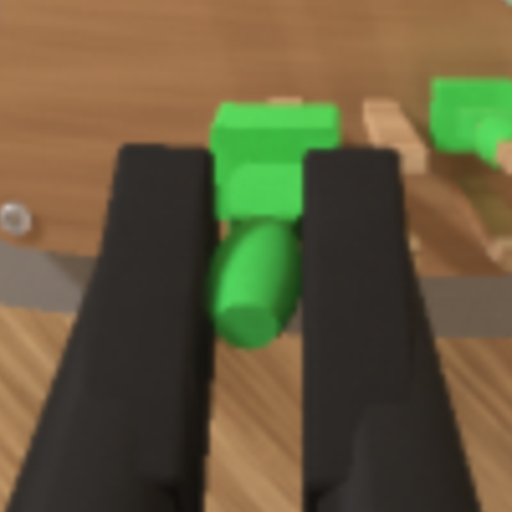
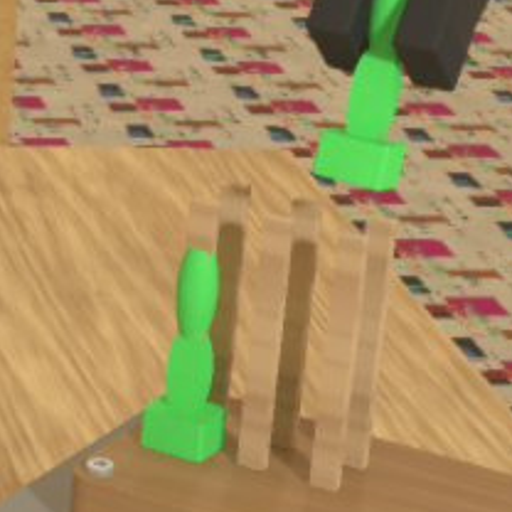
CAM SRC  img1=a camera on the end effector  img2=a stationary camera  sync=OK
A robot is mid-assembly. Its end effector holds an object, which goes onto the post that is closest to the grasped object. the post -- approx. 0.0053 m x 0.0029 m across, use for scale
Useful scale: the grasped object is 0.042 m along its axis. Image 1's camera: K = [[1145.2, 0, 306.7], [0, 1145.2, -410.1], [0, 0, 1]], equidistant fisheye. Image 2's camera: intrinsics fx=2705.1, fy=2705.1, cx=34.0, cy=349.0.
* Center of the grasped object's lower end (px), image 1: (279, 148)
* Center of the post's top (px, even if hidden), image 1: (280, 158)
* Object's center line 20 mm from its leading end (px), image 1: (267, 218)
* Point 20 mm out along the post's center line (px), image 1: (277, 190)
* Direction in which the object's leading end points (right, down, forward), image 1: [0.04, 0.12, 0.99]
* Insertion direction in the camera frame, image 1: [-0.01, 0.31, 0.95]
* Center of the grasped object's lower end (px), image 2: (354, 180)
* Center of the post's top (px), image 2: (354, 235)
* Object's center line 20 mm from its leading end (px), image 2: (378, 74)
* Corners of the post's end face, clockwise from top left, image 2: (337, 234), (344, 230), (370, 236), (363, 240)
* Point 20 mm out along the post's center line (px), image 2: (366, 133)
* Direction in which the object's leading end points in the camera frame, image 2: [-0.19, 0.96, 0.22]
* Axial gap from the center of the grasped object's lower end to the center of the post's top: 12 mm
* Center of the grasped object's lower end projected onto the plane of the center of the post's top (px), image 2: (347, 239)
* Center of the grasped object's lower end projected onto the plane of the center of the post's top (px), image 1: (281, 133)
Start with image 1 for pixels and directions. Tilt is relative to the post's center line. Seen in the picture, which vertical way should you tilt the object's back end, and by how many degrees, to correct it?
Up, 11°
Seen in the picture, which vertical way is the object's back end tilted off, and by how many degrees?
Down, 11°
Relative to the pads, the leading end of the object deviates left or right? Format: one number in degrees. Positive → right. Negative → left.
2
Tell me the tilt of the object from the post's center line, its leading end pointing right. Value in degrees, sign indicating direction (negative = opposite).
3
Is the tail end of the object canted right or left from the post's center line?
Left
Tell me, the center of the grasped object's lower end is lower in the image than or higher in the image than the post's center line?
Higher
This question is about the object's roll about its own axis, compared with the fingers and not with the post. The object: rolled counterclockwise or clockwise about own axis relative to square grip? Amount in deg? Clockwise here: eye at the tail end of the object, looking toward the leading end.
0°
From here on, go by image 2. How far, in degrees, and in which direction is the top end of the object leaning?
6° to the right
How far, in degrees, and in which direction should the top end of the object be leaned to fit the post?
6° to the left
